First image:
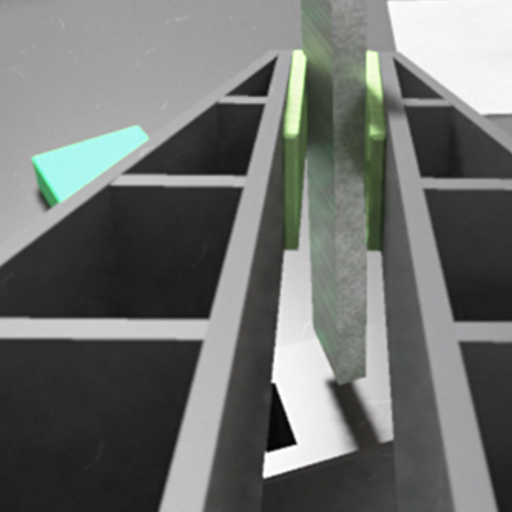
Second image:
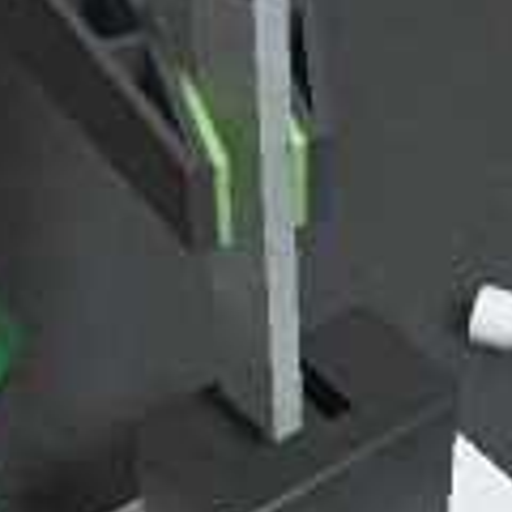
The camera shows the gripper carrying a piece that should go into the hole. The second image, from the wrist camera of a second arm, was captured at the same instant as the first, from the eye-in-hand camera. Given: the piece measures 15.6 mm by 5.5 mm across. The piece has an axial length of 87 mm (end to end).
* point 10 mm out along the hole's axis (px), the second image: (314, 348)
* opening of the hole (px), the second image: (314, 388)
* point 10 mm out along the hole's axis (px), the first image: (268, 377)
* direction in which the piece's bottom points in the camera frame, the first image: [0.00, 0.87, 0.50]
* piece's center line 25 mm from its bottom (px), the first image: (336, 250)
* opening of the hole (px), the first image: (271, 416)
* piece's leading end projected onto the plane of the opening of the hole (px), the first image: (339, 380)
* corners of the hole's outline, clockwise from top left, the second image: (275, 371), (300, 357), (355, 406), (329, 420)
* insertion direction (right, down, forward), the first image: [0.01, 0.88, 0.48]
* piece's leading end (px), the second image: (261, 410)

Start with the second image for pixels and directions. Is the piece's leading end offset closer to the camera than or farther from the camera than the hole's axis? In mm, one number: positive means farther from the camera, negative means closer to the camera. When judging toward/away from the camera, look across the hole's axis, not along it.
-12.1

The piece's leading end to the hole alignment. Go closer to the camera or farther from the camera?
farther
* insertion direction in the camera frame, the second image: [-0.01, 0.67, 0.74]
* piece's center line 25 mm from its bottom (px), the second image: (254, 301)
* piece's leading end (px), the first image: (338, 352)

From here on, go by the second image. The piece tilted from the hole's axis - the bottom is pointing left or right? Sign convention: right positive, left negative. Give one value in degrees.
+1
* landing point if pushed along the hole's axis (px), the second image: (262, 439)

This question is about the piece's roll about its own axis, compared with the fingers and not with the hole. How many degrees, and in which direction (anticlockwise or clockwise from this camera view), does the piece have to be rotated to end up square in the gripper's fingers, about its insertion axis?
19°, clockwise

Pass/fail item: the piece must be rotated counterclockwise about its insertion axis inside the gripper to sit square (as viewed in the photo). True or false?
False

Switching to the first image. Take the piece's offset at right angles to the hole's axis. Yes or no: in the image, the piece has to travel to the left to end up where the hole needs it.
Yes

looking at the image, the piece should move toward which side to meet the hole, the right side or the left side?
the left side
